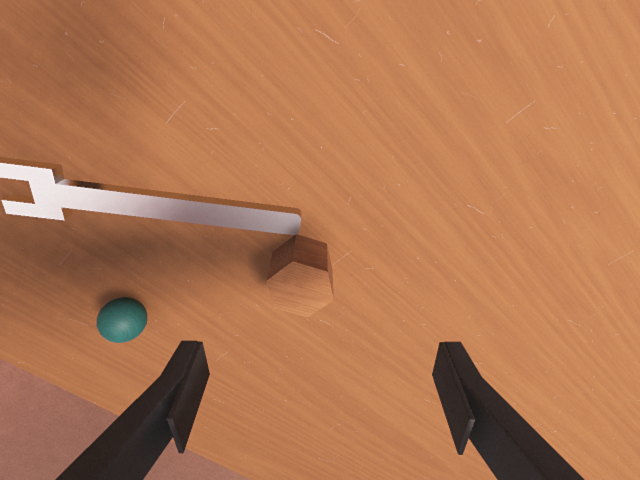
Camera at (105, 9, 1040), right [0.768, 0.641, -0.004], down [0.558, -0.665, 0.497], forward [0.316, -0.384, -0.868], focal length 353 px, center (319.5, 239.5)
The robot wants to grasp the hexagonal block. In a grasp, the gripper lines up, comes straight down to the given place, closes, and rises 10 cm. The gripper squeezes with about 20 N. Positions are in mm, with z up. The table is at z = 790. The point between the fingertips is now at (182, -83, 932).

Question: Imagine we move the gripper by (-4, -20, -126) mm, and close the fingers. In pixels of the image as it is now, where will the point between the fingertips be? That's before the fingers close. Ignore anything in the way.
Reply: (301, 239)

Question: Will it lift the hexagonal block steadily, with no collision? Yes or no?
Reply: No
